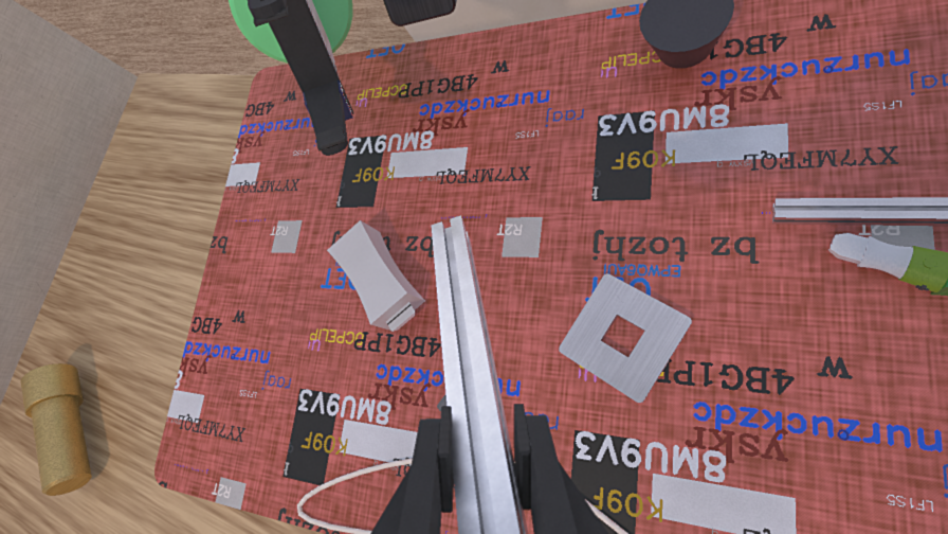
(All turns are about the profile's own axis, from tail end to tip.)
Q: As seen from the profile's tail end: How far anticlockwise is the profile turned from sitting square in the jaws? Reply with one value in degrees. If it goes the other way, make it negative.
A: 15.0
